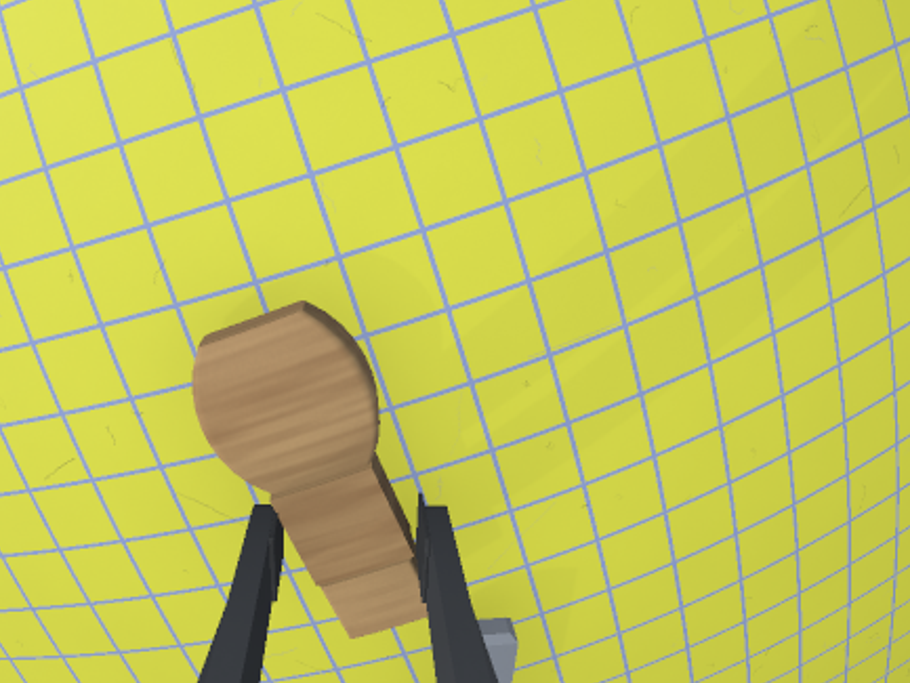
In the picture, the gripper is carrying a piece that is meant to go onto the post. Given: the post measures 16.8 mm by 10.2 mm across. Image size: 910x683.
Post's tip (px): (480, 627)
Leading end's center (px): (392, 608)
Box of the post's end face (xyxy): [452, 617, 509, 637]
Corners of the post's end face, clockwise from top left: (452, 621), (504, 617), (509, 632), (455, 637)
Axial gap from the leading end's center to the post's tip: 6.1 mm
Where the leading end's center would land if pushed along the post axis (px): (391, 626)
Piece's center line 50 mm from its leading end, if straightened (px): (399, 430)

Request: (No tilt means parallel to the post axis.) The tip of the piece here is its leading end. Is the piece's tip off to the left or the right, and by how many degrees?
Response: The right, 22.0°

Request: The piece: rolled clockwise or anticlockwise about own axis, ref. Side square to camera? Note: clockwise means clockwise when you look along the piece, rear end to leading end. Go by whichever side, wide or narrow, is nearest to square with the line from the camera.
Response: Clockwise

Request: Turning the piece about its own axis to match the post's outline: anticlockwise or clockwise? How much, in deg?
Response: Anticlockwise, 0.5 degrees
